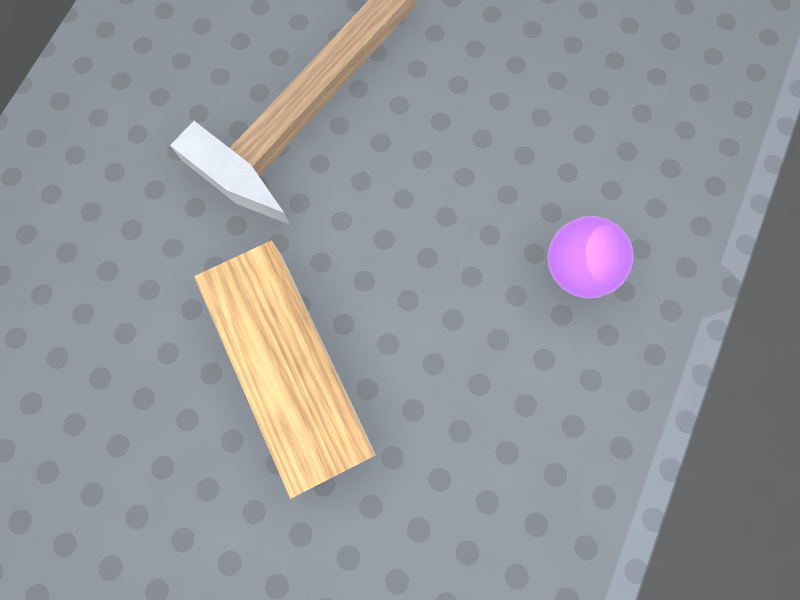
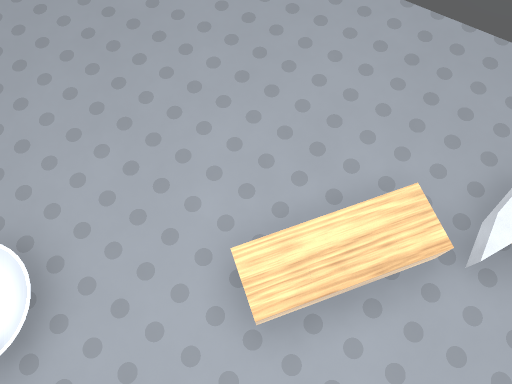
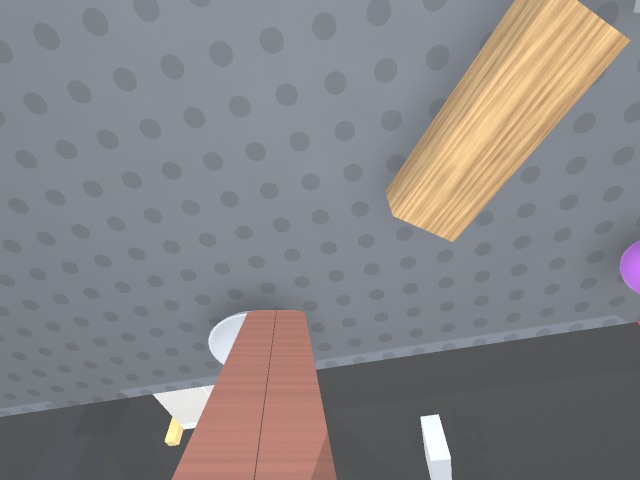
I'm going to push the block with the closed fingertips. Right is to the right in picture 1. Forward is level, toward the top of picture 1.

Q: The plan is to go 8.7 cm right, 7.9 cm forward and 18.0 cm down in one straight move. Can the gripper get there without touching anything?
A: No
